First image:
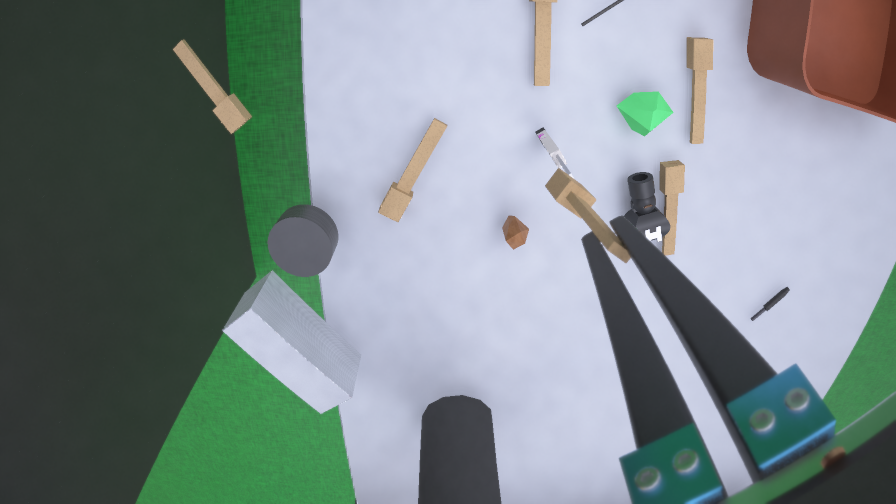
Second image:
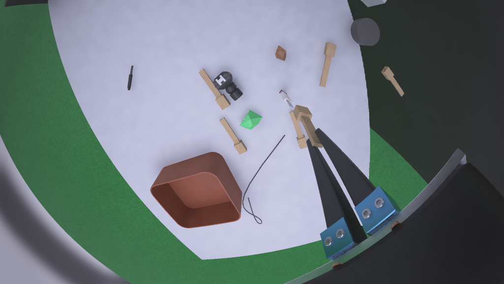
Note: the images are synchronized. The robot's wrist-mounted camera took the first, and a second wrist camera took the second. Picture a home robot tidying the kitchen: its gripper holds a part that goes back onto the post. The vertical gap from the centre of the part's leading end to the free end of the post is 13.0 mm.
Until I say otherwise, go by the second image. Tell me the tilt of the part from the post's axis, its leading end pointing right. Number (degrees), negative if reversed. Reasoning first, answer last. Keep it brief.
Leading end at [300, 110]
50 mm back along its center line: [310, 130]
If it were straight, that would be at [311, 126]
The difference has a component of 0.4 px left
At about 0.94 px/mm, that's 0.4 / 0.94 = 0.4 mm
Its rear end leans asin(0.4 / 50) = 0° that way
Answer: 0
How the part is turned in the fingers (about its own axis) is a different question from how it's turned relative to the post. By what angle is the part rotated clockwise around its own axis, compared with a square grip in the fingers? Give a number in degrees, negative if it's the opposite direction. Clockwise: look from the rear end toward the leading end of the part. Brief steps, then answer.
Across its leading end, its midline runs from [294, 108] to [306, 111]
Square in the fingers, that would run from [295, 106] to [305, 113]
So it's rolled about 23° counterclockwise
Answer: -23
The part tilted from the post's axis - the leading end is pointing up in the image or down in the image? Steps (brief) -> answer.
Leading end at [300, 110]
50 mm back along its center line: [310, 130]
If it were straight, that would be at [311, 126]
The difference has a component of 3.7 px down in the image
At about 0.92 px/mm, that's 3.7 / 0.92 = 4.0 mm
Its rear end leans asin(4.0 / 50) = 5° that way, so its leading end points up in the image
Answer: up
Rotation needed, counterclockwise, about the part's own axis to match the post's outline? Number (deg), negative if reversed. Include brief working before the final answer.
Across its leading end, its midline runs from [294, 108] to [306, 111]
Matched to the post, that would run from [295, 106] to [305, 113]
So it's rolled about 23° counterclockwise
Answer: -23
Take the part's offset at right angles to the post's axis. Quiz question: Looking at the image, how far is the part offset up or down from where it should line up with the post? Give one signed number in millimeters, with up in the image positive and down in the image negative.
+1.8 mm
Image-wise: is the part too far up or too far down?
Too far up
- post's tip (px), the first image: [572, 179]
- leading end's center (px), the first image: [563, 185]
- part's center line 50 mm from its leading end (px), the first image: [596, 223]
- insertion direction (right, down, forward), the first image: [0.00, -0.49, 0.87]
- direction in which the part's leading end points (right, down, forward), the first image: [-0.04, -0.43, 0.90]
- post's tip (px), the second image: [292, 108]
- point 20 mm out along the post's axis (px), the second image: [295, 113]
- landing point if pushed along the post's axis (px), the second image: [298, 106]
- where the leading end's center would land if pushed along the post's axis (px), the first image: [558, 176]
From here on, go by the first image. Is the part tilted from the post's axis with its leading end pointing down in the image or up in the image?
down
